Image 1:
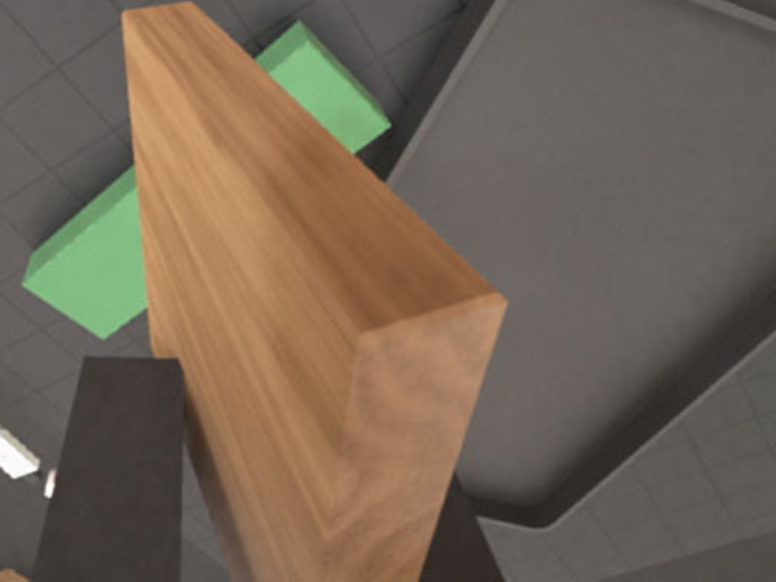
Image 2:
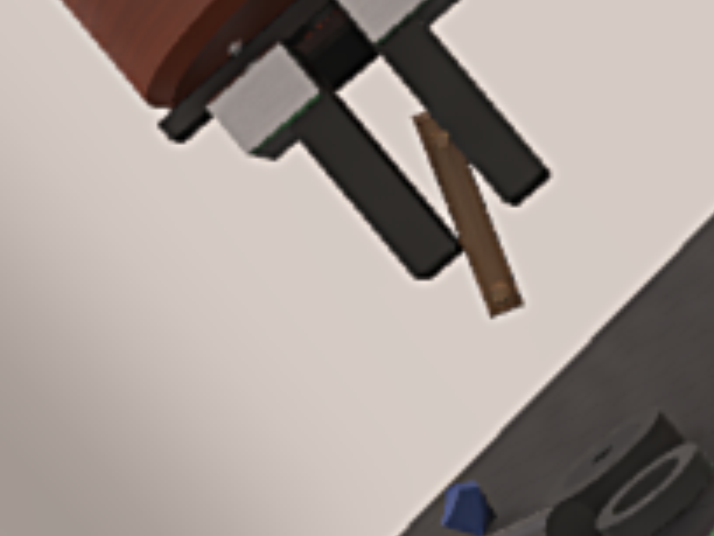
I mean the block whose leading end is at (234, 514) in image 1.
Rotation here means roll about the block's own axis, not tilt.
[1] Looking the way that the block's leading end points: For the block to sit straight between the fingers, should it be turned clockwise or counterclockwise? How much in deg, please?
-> 19.1 degrees clockwise
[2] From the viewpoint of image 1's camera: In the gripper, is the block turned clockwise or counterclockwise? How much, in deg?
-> 19.1 degrees counterclockwise
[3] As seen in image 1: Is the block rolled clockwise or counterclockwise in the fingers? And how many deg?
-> 19.1 degrees counterclockwise
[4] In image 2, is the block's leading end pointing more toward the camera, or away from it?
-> toward
